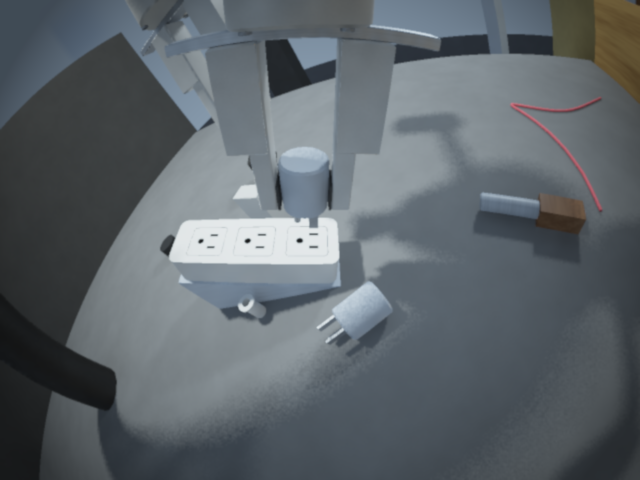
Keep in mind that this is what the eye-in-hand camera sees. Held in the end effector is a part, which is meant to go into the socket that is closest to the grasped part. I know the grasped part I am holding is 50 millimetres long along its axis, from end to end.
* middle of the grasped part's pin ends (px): x=306, y=220
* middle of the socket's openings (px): x=307, y=240
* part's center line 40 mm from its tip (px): x=304, y=173
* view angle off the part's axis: 43°
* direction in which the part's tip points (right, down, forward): [-0.01, 0.62, 0.79]
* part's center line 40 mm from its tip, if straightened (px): x=303, y=172
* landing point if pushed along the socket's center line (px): x=307, y=248
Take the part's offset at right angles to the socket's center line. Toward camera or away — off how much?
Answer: 8 mm toward the camera.
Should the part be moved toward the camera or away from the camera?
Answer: away from the camera
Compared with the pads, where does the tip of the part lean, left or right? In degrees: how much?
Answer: 0°
